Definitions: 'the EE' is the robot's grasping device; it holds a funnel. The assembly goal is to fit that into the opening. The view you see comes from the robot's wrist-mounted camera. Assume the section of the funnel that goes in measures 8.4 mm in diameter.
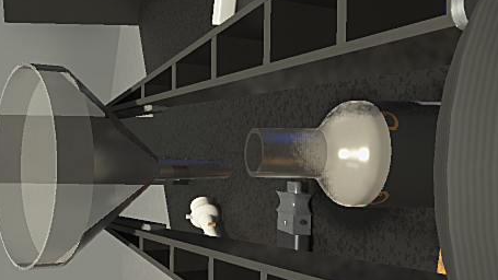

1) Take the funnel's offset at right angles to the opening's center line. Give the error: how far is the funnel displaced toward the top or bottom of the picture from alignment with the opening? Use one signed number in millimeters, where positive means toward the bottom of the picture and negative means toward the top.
+6 mm

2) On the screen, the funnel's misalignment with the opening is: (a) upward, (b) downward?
(b) downward

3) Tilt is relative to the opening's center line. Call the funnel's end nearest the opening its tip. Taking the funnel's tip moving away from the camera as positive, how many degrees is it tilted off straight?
20.7°
